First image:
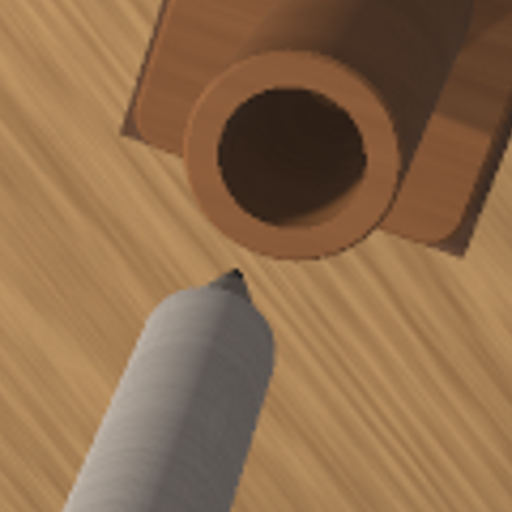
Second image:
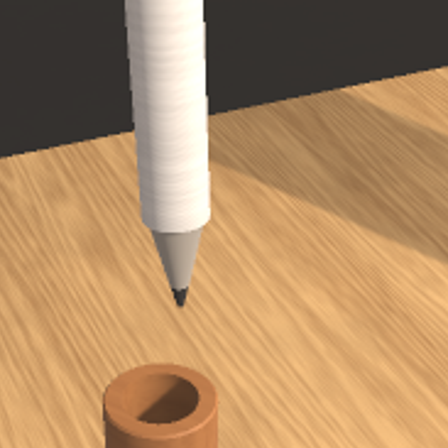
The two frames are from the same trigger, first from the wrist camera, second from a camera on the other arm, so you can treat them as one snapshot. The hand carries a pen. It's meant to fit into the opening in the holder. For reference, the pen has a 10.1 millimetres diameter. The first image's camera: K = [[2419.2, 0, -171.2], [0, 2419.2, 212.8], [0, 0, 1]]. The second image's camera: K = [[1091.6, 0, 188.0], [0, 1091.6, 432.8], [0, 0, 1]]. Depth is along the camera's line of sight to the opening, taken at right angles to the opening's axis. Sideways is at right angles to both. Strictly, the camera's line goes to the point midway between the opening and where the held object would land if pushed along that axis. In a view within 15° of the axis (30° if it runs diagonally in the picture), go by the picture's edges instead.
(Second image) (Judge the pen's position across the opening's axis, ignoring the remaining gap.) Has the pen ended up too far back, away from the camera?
Yes
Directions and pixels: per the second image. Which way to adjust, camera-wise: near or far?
Near.
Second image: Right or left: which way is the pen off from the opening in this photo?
It's off to the right.
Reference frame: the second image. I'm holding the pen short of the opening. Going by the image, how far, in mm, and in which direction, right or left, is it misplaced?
3.6 mm, right
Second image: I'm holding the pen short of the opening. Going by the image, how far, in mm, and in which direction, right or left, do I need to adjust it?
3.6 mm, left
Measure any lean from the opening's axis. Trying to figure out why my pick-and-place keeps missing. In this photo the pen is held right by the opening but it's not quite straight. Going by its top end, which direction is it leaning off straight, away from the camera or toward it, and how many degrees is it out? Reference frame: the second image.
Away from the camera, 3.2°
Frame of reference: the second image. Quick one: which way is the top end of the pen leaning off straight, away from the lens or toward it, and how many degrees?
Away from the lens, 3.2°
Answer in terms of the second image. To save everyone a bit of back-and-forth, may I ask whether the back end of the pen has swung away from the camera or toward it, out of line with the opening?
Away
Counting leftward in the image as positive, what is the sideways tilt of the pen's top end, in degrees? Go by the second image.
2.0°
